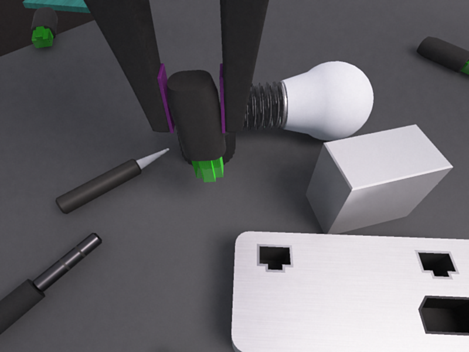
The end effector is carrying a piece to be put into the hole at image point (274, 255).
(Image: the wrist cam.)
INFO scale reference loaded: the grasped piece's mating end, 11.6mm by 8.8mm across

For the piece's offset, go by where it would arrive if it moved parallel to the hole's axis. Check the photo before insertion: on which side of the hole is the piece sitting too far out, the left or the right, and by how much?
The left, 28.3 mm
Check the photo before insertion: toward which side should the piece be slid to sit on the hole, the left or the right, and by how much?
The right, 28.3 mm
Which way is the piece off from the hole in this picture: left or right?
left
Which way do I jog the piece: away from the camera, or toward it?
toward
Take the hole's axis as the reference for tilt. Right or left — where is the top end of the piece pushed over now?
It is pushed over to the left.
